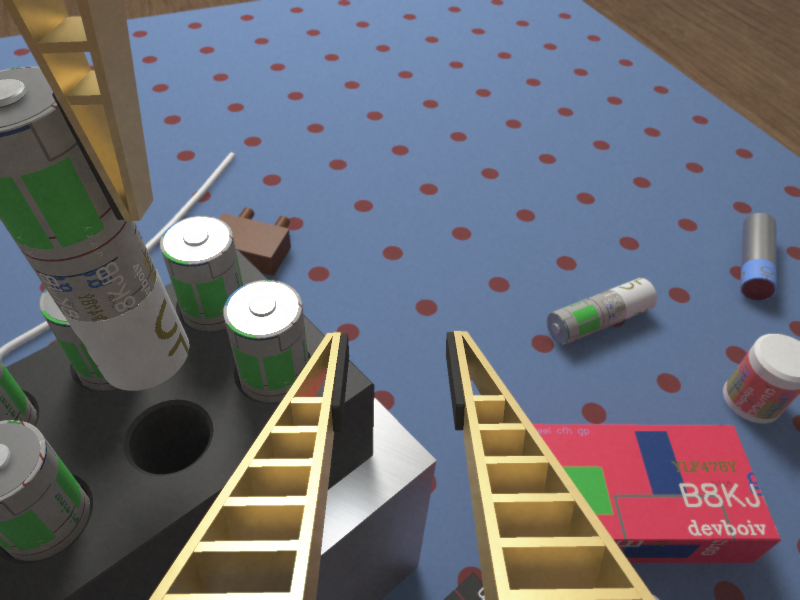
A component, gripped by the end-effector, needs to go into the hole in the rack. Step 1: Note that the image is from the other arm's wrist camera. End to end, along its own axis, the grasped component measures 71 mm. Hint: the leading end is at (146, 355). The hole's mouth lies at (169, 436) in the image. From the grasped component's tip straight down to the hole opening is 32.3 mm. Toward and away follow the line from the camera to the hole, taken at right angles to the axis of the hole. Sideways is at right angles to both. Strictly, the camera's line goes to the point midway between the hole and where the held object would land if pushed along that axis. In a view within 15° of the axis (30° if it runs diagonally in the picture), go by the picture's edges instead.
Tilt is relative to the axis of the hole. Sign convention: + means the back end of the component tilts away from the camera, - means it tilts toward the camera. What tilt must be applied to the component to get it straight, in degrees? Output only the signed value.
-3
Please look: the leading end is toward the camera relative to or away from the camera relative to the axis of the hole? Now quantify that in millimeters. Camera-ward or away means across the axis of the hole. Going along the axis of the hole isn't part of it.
2.7 mm away
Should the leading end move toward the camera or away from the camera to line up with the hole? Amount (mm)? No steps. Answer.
2.7 mm toward
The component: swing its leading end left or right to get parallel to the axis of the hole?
left
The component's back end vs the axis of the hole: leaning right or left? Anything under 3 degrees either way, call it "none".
left
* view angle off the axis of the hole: 34 degrees
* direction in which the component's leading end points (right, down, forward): [0.04, 0.67, 0.74]
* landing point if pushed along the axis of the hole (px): (175, 424)
